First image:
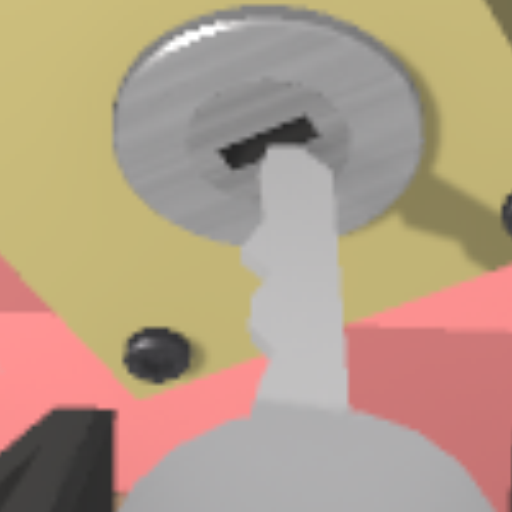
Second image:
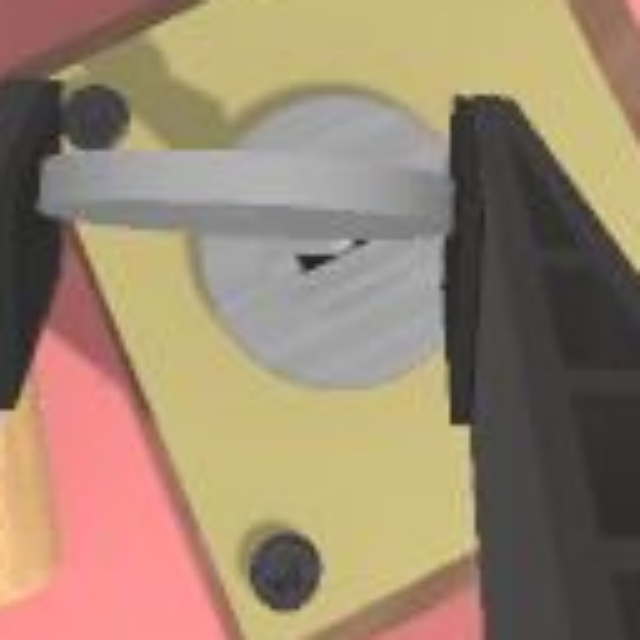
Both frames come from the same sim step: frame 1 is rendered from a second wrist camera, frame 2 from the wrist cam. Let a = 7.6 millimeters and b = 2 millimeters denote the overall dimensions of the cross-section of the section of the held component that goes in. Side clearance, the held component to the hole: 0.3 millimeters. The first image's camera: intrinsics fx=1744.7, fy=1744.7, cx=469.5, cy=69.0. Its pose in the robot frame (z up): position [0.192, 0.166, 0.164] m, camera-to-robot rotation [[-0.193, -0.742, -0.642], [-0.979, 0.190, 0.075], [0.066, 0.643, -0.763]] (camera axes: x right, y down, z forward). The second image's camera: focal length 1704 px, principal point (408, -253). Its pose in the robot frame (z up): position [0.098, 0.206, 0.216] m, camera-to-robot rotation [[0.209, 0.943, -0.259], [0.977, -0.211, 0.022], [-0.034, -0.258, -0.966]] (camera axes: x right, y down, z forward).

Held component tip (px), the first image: (283, 153)
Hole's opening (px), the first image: (269, 143)
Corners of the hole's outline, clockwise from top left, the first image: (216, 149), (305, 114), (321, 136), (233, 171)
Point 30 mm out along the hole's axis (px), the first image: (259, 435)
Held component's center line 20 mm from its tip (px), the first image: (293, 355)
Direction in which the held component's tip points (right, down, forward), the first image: [-0.11, -0.71, 0.69]
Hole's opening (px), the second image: (339, 239)
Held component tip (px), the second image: (324, 243)
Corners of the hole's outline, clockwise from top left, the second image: (291, 245), (374, 204), (387, 232), (303, 274)
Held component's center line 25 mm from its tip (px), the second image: (282, 218)
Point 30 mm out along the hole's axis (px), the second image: (309, 247)
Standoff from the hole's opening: 2 mm
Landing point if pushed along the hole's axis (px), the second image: (326, 243)
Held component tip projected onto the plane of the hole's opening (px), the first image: (283, 139)

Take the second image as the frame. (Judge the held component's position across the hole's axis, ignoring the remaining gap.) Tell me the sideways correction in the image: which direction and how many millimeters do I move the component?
Right, 1 mm

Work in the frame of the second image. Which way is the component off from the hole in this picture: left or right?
left

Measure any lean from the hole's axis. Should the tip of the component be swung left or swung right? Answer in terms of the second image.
It should be swung left.

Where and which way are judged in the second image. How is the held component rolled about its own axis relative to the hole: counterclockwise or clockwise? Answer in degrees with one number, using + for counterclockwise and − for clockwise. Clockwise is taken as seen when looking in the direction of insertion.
-27.7

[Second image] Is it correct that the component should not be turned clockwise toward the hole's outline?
Yes

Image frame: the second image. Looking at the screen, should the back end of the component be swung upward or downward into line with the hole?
downward

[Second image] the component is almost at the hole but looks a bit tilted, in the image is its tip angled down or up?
its tip is angled down.

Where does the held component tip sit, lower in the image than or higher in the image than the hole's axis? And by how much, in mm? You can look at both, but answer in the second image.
0 mm

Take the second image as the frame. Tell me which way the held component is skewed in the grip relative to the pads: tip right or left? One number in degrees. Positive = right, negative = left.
+7.0
